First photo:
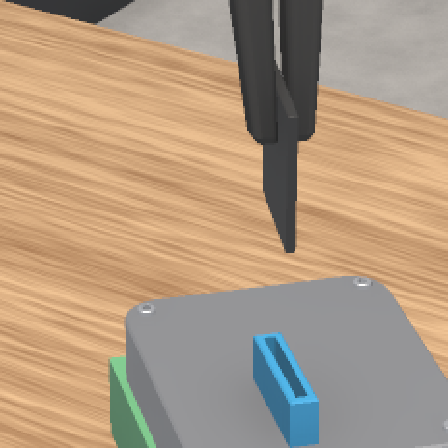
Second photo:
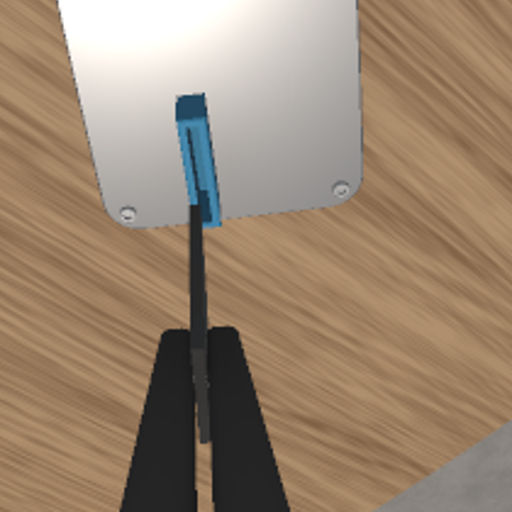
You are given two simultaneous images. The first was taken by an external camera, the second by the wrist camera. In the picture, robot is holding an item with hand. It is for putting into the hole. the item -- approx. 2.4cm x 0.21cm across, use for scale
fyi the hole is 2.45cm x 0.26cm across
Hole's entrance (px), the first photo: [285, 366]
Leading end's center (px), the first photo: [278, 221]
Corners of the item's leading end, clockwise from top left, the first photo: [262, 190], [272, 189], [295, 252], [285, 253]
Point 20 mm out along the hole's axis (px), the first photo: [286, 282]
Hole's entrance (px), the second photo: [199, 176]
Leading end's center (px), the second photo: [198, 255]
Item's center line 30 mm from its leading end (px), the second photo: [201, 389]
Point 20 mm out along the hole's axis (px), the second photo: [201, 234]
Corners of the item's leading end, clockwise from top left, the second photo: [188, 204], [200, 203], [207, 301], [196, 302]
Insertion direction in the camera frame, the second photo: [-0.06, -0.61, 0.79]
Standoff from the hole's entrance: 31.9 mm
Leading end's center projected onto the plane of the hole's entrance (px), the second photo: [195, 158]
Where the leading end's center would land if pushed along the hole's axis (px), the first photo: [277, 355]
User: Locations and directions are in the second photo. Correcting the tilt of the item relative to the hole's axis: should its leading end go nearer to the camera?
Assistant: No
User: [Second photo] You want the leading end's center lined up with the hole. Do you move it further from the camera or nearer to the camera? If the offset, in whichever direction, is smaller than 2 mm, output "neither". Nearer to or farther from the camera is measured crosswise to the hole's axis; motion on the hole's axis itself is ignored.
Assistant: Further
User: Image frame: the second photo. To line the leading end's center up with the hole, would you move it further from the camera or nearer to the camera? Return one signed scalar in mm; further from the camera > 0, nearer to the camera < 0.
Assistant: 4.6
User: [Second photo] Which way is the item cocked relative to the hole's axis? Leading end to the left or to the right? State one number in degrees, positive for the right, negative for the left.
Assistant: 0.3
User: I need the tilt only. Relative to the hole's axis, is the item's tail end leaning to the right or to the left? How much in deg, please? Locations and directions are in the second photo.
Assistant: Left, 0.3°
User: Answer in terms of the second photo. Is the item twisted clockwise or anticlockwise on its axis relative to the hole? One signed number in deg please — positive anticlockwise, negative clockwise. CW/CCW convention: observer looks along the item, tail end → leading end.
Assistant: -4.5
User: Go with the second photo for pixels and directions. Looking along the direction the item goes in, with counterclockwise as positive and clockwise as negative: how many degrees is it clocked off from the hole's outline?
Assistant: -4.5°
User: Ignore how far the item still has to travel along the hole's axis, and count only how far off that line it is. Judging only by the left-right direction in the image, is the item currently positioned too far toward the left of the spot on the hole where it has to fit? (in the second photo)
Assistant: Yes
